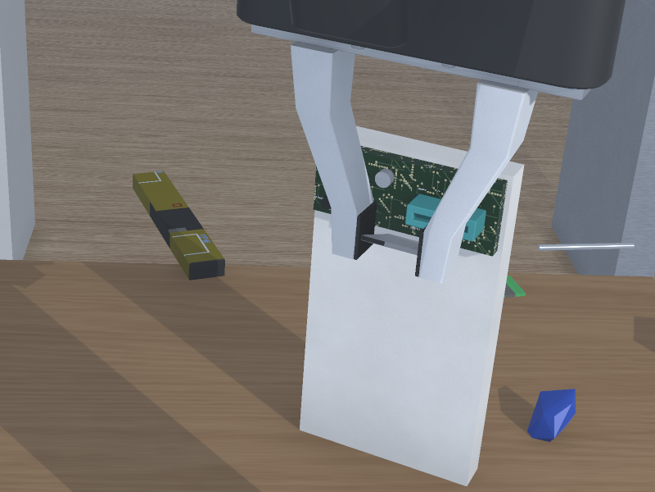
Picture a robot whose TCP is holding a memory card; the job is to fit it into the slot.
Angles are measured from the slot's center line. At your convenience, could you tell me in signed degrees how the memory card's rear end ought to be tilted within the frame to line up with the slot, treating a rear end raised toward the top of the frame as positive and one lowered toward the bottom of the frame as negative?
-21.5°

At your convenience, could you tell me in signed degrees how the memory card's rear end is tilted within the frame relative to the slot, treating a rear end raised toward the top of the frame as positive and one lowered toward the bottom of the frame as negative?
+21.5°

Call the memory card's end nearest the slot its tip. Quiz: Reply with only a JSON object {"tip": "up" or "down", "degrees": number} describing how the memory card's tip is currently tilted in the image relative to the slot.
{"tip": "down", "degrees": 21.5}

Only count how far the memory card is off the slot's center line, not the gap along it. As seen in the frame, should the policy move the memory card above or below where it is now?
Below

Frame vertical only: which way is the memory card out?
Toward the top

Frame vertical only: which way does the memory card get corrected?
Toward the bottom
